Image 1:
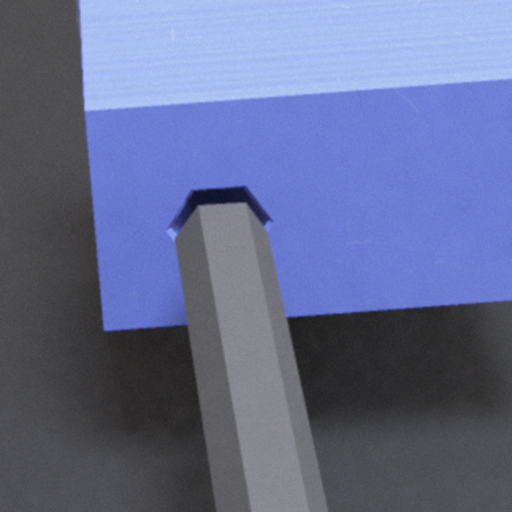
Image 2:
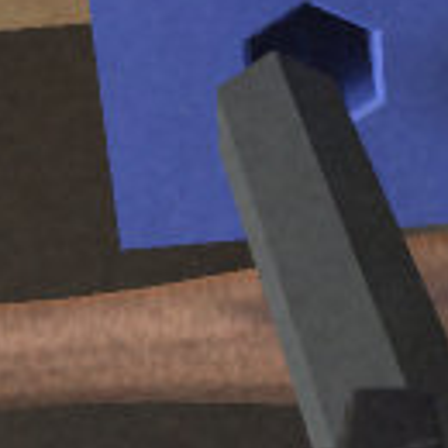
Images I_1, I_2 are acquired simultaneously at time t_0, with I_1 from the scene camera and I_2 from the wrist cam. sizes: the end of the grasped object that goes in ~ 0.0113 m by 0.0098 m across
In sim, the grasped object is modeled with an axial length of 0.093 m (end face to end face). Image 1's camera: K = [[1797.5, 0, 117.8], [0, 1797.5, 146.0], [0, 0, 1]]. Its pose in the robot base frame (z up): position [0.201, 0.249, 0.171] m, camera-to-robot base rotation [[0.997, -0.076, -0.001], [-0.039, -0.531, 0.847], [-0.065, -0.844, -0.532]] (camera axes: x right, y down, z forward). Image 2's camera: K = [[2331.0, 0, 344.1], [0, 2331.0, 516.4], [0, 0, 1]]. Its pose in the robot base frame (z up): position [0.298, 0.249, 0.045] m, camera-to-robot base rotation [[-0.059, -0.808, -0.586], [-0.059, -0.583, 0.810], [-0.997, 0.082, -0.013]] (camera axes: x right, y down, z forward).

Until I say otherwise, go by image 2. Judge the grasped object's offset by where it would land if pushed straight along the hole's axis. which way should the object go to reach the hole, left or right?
right

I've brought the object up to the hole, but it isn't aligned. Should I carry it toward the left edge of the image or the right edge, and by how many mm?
The right edge, 3.6 mm

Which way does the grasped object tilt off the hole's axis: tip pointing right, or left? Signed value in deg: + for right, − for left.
-7

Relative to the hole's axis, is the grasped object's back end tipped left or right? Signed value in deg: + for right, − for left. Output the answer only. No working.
+7

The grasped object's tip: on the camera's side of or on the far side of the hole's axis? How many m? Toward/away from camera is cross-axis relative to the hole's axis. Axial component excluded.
0.0003 m to the far side

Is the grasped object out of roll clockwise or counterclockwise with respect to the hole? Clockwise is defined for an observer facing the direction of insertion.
clockwise

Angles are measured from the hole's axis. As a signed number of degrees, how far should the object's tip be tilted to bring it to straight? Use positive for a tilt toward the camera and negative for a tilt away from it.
+2°

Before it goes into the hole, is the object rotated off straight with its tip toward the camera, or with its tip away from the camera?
It's rotated with its tip away from the camera.
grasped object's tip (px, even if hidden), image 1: [220, 231]
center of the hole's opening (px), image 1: [220, 226]
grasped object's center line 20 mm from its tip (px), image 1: [242, 348]
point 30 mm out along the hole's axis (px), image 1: [243, 381]
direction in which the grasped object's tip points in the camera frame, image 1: [-0.08, -0.62, 0.78]
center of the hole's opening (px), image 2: [314, 72]
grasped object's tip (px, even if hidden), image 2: [275, 111]
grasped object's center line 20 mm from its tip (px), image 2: [314, 216]
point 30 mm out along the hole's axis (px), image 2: [333, 244]
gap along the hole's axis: 0.0060 m
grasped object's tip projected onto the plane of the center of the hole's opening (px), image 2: [272, 79]
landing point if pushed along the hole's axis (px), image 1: [216, 203]

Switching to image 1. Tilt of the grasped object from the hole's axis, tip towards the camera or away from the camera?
towards
